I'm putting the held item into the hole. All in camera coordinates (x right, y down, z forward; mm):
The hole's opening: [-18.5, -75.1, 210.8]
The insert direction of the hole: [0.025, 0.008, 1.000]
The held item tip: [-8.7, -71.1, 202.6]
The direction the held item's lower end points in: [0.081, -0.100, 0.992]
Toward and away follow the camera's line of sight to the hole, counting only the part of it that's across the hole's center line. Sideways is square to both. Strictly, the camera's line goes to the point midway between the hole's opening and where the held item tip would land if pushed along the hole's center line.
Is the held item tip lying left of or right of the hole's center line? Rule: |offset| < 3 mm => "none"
Right

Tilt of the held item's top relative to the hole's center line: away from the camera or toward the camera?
Toward

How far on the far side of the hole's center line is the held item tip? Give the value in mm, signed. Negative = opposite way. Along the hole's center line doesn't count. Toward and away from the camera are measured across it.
-6

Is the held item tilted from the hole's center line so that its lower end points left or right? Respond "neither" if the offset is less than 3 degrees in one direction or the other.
Right
